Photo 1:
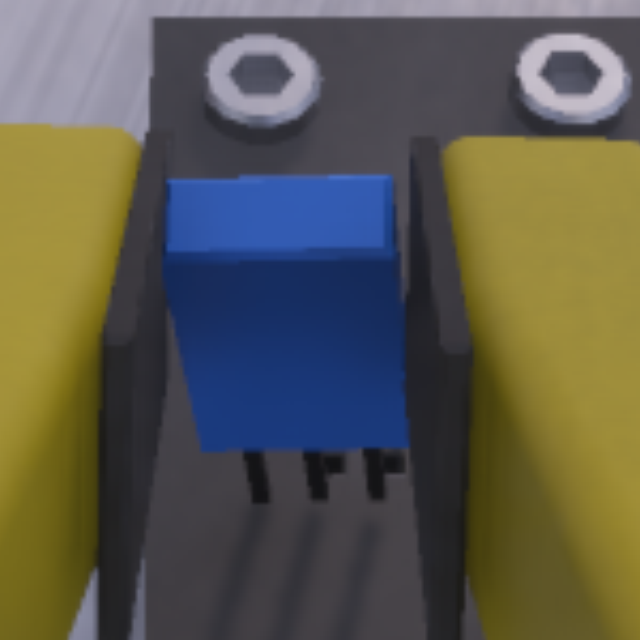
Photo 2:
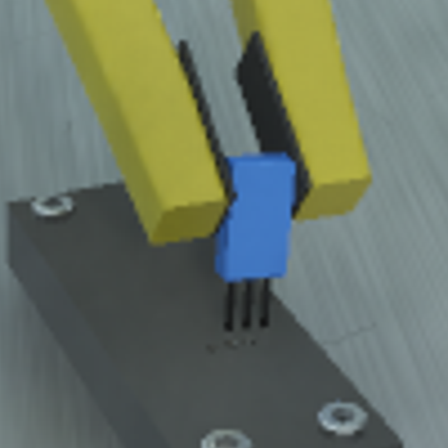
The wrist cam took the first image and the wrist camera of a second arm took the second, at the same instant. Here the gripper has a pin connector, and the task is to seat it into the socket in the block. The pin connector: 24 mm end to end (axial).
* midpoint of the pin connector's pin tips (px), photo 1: (319, 493)
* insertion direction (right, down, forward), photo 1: [-0.02, 0.74, 0.67]
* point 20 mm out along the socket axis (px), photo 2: (234, 210)
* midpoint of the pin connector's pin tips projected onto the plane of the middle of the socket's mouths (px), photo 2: (246, 331)
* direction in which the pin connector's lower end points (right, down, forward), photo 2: [-0.06, 0.97, 0.25]
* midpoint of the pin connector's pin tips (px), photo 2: (246, 328)
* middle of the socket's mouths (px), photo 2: (230, 344)
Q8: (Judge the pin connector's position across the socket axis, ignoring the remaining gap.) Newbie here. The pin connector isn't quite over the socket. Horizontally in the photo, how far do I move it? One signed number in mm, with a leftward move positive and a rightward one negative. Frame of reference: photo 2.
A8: +2 mm
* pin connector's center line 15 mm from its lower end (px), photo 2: (254, 221)
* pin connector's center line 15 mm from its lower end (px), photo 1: (293, 326)
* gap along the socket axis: 0 mm
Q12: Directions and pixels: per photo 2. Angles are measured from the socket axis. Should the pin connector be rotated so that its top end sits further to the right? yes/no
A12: no
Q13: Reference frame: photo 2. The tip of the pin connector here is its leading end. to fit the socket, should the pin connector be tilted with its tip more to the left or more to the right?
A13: right
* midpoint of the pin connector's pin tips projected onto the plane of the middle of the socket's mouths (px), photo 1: (319, 500)
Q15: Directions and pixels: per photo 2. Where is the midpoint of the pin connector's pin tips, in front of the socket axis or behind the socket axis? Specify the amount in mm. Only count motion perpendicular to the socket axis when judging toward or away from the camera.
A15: 3 mm behind
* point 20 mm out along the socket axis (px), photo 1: (414, 170)
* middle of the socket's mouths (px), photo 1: (389, 462)
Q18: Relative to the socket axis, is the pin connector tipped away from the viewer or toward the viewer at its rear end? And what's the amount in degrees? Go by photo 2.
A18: 10° away
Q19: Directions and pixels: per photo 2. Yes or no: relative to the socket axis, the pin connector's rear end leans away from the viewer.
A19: yes
